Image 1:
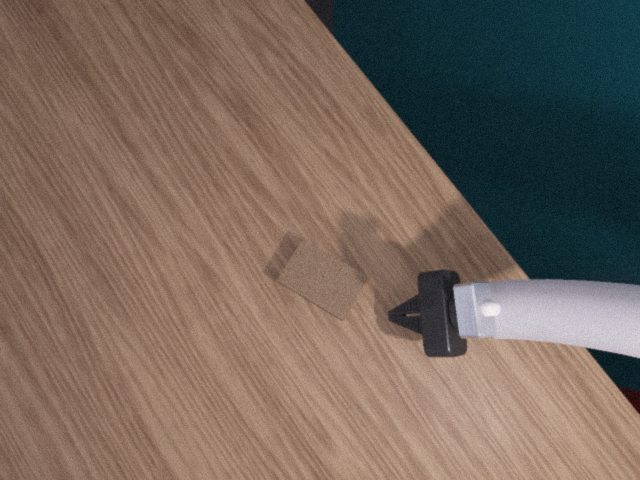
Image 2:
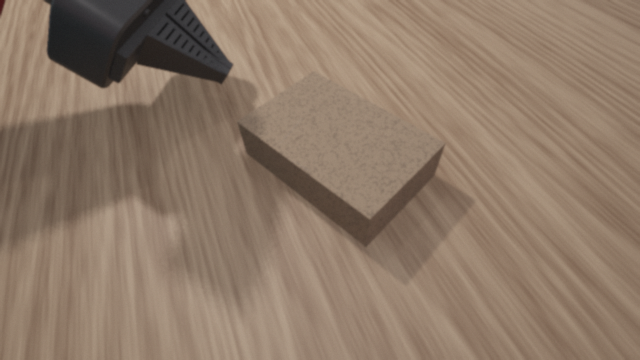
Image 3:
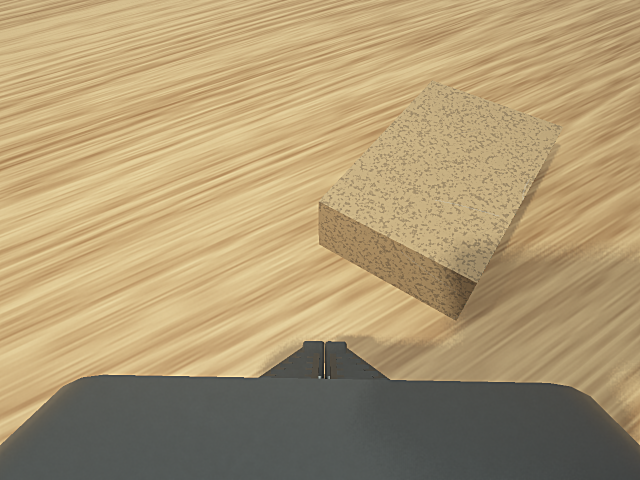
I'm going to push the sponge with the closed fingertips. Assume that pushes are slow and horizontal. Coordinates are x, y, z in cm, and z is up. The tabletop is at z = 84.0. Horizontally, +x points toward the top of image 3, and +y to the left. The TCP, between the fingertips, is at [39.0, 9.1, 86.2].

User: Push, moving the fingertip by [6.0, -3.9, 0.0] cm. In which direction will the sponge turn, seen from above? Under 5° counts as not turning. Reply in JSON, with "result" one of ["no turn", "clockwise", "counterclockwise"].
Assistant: {"result": "no turn"}
